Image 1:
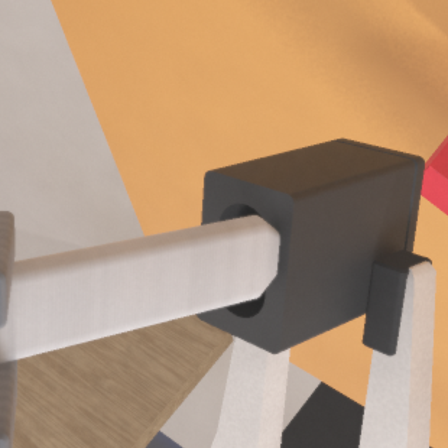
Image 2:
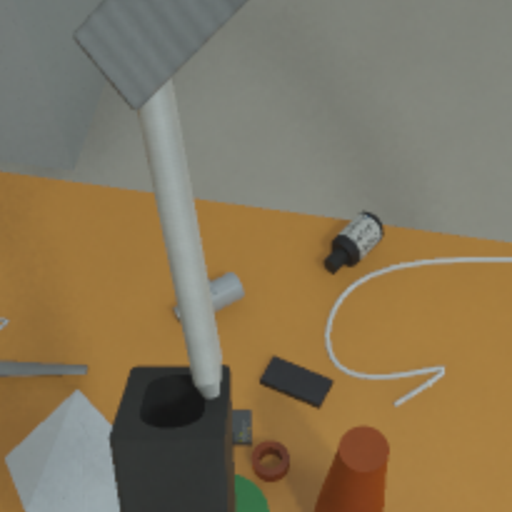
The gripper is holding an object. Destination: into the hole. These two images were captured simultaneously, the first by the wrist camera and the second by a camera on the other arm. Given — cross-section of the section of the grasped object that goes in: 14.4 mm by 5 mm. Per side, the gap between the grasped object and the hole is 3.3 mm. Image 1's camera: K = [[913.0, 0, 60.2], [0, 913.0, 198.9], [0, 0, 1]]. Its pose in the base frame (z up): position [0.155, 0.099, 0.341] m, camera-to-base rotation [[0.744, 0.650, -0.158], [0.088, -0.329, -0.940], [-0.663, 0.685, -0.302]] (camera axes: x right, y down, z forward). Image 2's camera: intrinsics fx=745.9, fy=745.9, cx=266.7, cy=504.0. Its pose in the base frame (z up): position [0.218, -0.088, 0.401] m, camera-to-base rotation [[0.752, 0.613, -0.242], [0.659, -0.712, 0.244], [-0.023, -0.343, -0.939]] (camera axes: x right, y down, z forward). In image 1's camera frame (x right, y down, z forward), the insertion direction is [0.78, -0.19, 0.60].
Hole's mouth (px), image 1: (241, 261)
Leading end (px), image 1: (271, 253)
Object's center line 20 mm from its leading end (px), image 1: (178, 274)
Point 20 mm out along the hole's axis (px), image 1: (159, 289)
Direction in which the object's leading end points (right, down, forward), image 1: [0.85, -0.13, 0.51]
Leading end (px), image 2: (211, 388)
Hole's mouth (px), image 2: (174, 399)
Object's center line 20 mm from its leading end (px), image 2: (191, 282)
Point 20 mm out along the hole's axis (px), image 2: (164, 292)
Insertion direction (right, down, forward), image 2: [0.01, 0.81, 0.58]
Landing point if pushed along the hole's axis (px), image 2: (211, 390)
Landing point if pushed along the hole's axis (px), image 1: (273, 252)

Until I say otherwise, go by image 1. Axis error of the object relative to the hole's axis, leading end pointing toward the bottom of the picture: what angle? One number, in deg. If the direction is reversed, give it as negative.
+5

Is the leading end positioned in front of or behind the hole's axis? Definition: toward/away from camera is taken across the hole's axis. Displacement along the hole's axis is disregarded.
In front

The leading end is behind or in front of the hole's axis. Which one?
In front

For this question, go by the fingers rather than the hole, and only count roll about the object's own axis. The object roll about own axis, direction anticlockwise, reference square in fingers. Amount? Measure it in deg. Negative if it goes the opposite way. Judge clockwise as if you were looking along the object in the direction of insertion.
+1

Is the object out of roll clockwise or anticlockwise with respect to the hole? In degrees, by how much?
1° anticlockwise

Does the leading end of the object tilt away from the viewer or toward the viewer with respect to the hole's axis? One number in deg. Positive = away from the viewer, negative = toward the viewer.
-5

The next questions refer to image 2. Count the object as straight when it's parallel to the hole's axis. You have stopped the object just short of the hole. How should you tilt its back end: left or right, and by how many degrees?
Right, 7°

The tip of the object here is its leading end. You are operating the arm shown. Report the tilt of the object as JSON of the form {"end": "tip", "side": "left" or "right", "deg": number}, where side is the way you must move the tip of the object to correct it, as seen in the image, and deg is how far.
{"end": "tip", "side": "left", "deg": 7}
